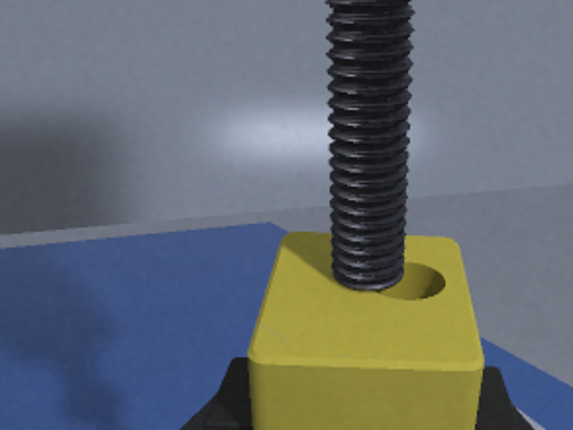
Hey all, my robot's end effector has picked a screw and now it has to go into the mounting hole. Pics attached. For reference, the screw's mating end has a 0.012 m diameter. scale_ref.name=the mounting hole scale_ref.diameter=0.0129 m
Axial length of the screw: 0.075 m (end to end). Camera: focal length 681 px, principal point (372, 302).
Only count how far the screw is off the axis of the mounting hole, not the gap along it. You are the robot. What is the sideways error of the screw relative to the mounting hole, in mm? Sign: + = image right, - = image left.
-6.2 mm
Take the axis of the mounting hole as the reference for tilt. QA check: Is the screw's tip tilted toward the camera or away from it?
The tip is tilted 1.9° away from the camera.
